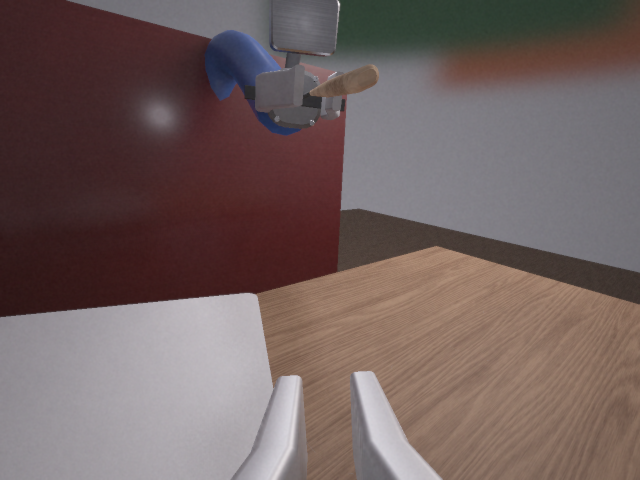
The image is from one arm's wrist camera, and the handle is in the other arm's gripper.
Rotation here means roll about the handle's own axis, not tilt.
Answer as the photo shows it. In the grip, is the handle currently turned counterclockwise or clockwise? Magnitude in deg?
Counterclockwise, 28.9°

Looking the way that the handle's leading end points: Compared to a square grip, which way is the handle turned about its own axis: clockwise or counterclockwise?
Clockwise

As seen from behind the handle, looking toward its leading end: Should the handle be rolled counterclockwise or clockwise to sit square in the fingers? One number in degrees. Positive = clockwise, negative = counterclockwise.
-28.9
